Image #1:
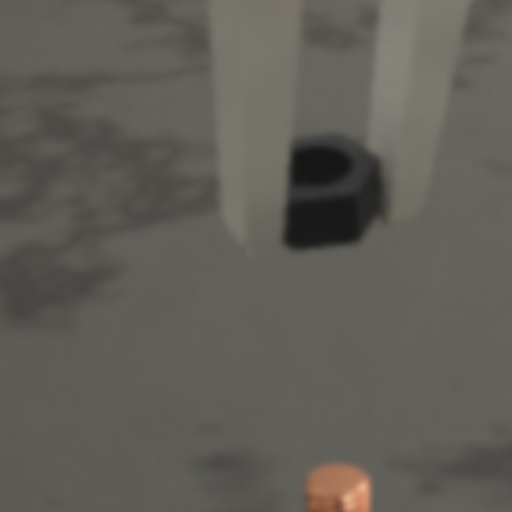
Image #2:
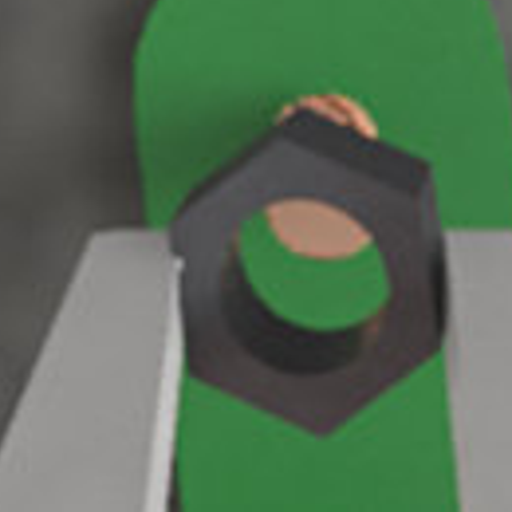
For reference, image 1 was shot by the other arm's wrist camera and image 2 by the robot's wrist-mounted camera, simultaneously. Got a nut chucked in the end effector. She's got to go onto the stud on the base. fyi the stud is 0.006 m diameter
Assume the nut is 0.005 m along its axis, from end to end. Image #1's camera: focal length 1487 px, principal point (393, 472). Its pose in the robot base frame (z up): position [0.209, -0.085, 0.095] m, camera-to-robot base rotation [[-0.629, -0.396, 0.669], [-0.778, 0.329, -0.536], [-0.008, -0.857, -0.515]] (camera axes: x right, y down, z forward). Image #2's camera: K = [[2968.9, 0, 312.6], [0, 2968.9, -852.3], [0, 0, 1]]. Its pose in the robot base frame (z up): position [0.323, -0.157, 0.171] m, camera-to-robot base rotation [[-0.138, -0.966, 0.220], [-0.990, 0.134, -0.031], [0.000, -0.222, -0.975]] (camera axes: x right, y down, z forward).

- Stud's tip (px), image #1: (336, 479)
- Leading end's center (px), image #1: (319, 217)
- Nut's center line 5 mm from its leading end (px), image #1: (314, 167)
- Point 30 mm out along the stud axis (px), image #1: (326, 172)
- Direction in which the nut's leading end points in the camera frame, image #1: [0.04, 0.72, 0.69]
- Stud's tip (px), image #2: (324, 196)
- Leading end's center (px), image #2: (321, 245)
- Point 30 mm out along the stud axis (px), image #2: (327, 293)
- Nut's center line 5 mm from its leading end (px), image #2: (302, 287)
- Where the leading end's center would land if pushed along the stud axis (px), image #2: (320, 170)
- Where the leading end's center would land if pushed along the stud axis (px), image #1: (328, 474)
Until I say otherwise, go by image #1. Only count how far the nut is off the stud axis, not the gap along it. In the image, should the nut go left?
No
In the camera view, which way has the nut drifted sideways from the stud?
To the left
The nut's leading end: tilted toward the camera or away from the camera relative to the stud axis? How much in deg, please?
Away, 13°
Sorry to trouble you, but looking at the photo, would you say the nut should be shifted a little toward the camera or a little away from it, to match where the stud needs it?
toward
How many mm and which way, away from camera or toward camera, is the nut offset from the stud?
0.9 mm away from the camera.
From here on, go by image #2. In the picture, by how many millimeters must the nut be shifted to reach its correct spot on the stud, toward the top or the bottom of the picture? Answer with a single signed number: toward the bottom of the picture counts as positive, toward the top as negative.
+1.2 mm
